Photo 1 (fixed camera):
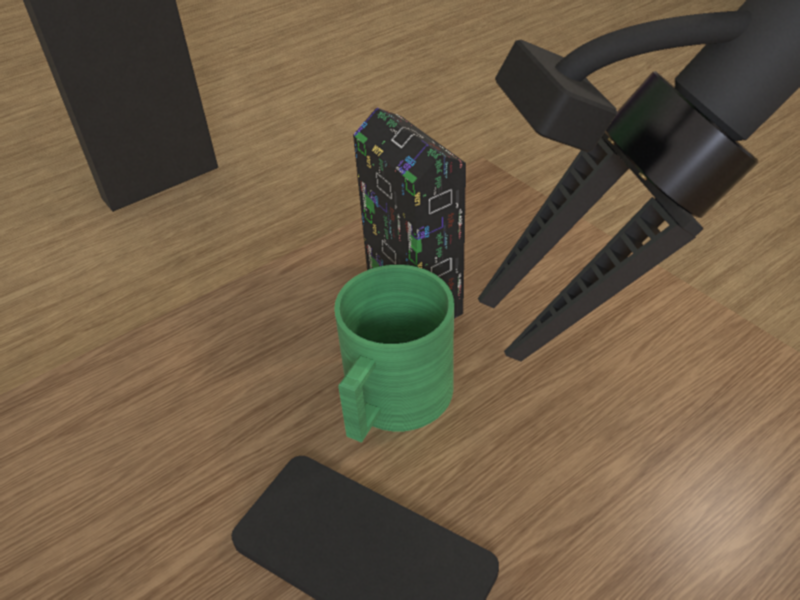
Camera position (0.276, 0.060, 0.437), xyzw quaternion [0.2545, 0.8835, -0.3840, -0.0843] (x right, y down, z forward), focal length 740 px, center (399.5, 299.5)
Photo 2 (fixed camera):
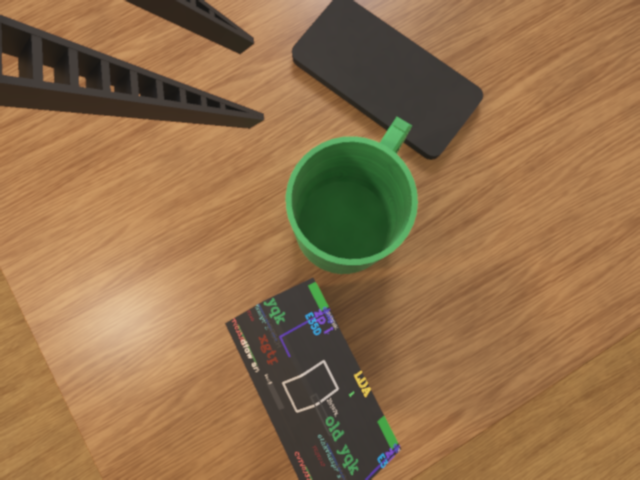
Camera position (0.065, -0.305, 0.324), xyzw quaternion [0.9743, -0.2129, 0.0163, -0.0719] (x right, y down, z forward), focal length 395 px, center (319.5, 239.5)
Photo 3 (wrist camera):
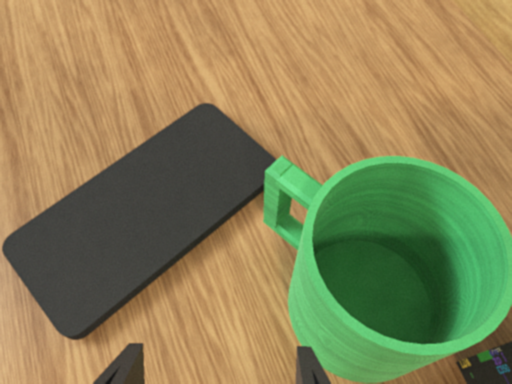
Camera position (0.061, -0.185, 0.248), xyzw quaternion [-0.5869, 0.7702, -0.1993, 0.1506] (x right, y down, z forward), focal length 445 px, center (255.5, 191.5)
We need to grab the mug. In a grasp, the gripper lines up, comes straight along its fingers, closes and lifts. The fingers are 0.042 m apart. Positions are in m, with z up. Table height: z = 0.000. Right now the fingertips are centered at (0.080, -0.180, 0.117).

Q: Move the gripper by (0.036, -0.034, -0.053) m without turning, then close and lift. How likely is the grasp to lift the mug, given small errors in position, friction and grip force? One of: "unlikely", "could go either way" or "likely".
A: unlikely
